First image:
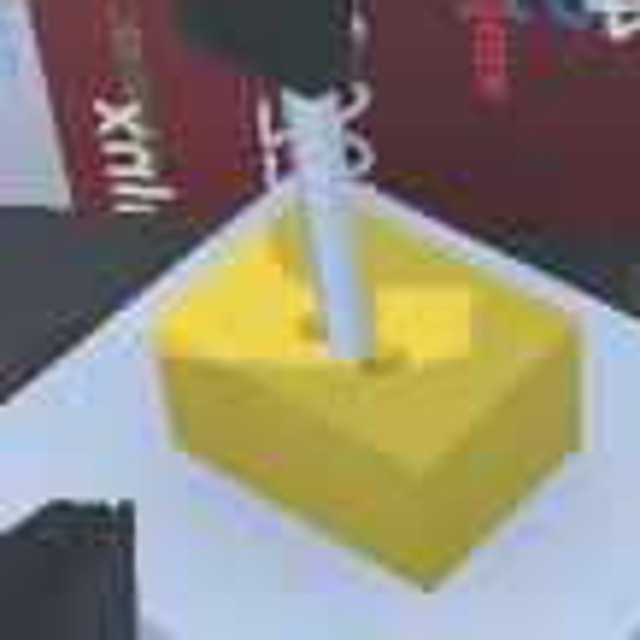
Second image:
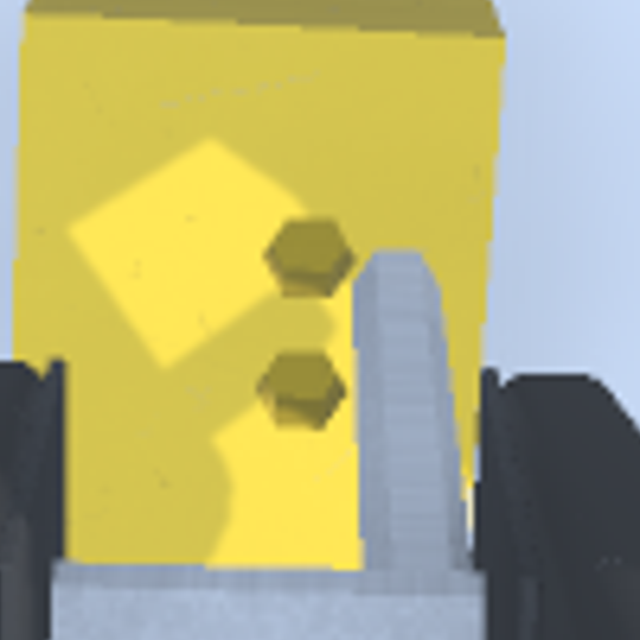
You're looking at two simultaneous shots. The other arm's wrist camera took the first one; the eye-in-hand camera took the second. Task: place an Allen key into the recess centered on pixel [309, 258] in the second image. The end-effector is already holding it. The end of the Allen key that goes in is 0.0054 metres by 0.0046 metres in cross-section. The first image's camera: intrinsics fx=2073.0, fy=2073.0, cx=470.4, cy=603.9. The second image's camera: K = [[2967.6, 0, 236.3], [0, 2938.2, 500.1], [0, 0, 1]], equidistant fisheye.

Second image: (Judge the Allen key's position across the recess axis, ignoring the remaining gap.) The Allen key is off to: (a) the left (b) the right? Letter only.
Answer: b

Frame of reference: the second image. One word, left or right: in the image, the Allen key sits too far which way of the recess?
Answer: right

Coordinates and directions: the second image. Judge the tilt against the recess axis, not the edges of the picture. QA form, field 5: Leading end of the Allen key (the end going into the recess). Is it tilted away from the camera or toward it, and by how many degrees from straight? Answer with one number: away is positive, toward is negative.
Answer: -4°

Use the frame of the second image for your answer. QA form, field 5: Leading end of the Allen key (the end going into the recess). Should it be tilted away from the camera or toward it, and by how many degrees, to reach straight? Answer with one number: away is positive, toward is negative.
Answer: 4°

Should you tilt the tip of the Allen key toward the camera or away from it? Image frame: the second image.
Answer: away
